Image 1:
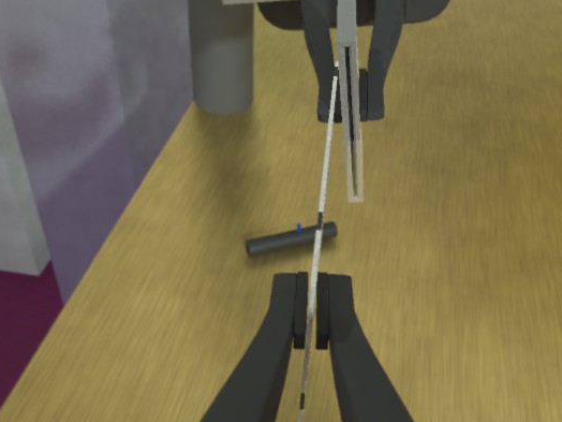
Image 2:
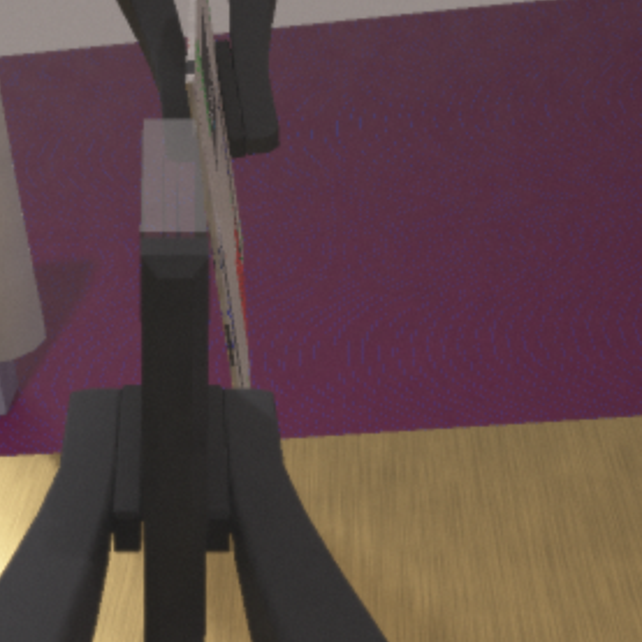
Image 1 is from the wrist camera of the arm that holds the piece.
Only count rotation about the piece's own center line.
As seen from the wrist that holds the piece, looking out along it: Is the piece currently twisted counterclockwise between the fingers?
No

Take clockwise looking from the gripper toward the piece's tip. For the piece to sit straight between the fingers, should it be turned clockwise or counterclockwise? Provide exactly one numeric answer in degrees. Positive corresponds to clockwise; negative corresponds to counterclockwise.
-3

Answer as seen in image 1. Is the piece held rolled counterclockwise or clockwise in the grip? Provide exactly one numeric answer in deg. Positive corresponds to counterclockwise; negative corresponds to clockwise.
-3
